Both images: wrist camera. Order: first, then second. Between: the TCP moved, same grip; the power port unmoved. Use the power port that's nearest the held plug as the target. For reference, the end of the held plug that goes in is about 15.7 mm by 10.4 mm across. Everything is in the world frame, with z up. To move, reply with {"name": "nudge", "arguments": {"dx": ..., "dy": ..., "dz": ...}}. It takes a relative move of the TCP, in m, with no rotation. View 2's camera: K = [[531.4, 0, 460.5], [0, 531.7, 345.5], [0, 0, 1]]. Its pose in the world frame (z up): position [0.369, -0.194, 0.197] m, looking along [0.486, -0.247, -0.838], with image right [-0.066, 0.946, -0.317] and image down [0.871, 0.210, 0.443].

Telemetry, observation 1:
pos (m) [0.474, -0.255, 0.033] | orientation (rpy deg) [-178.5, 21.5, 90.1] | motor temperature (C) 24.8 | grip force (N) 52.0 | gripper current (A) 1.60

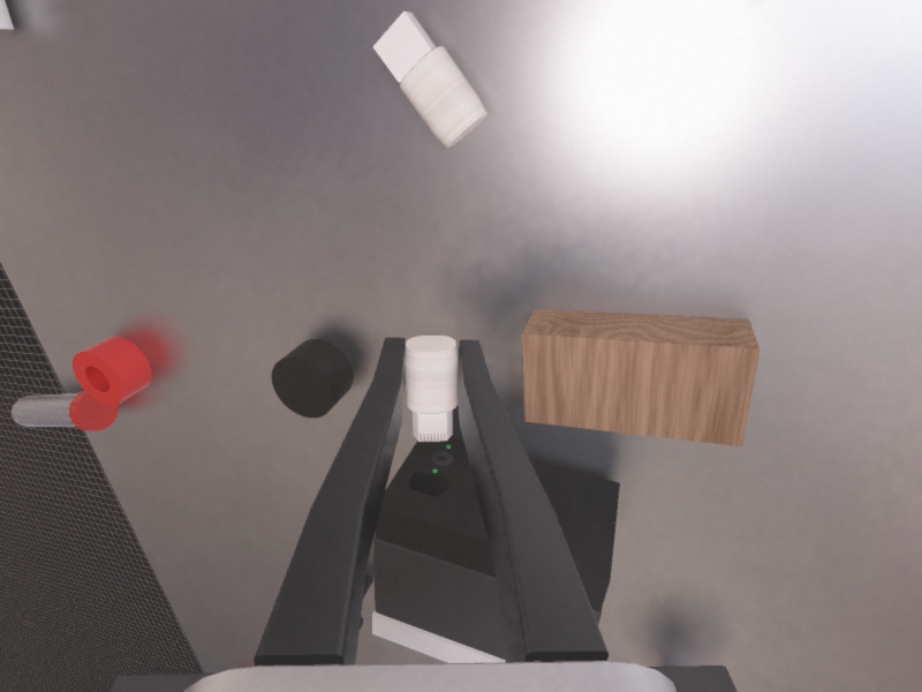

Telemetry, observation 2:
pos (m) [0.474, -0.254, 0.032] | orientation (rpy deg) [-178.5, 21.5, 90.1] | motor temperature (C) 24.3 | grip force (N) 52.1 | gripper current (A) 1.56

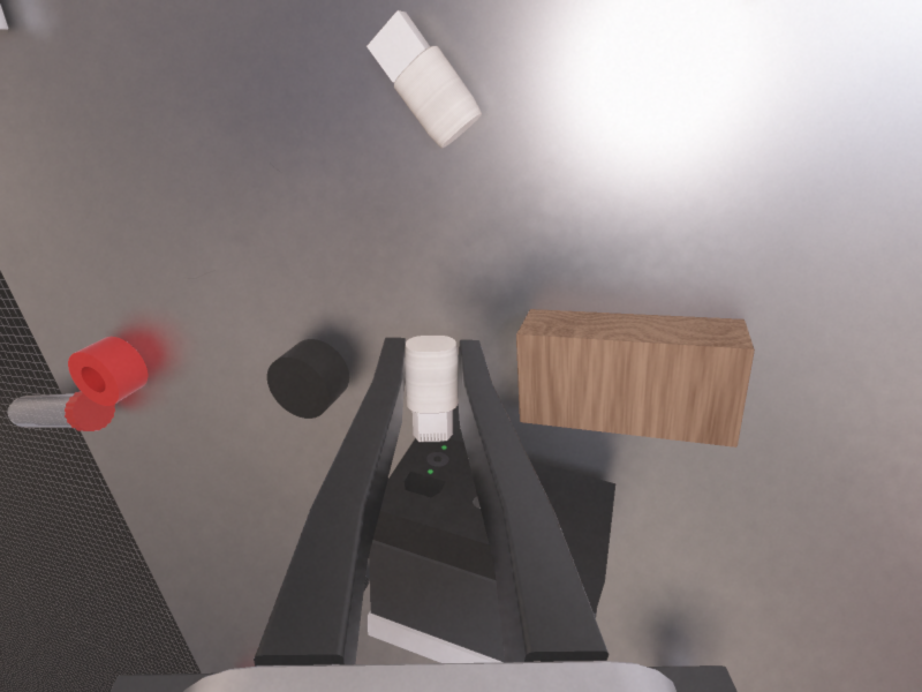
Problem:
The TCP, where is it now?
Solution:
[0.474, -0.254, 0.032]

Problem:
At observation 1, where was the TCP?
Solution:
[0.474, -0.255, 0.033]

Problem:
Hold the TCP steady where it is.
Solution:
{"name": "nudge", "arguments": {"dx": 0.000, "dy": 0.000, "dz": 0.000}}
